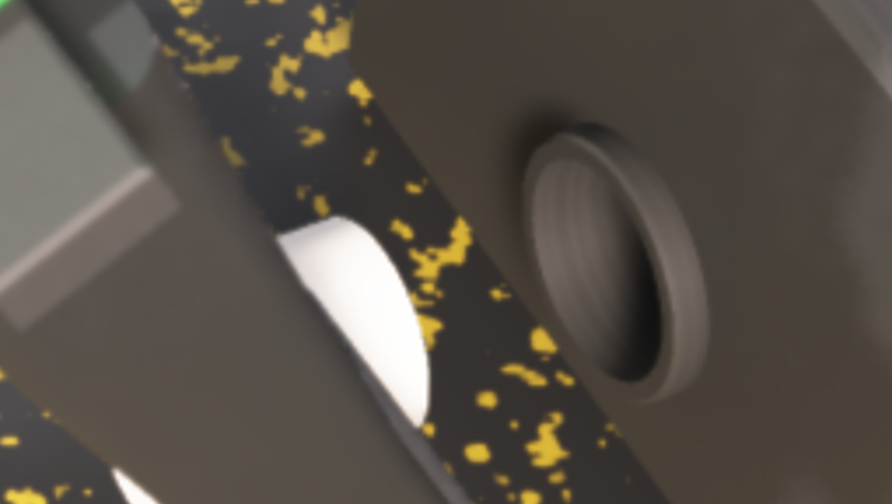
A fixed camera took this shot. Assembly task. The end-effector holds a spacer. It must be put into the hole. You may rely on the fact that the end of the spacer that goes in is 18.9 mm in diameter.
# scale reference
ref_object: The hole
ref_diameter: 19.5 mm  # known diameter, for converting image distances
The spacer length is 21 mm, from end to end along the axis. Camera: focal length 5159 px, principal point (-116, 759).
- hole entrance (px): (596, 271)
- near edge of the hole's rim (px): (647, 251)
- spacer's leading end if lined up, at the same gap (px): (385, 353)
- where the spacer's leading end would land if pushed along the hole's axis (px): (579, 246)
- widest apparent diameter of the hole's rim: 235 px
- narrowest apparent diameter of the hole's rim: 106 px
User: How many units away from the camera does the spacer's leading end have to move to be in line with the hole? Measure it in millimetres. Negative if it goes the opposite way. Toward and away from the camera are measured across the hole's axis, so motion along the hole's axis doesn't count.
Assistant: -1.3
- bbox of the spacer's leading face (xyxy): [311, 217, 426, 437]
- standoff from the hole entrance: 20.3 mm
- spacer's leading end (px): (368, 328)
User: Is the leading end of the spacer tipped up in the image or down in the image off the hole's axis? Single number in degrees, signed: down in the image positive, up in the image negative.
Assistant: 1
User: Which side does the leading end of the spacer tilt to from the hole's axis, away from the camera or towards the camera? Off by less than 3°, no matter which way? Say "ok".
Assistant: ok
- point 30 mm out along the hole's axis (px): (282, 393)
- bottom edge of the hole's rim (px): (638, 381)
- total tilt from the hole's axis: 1°
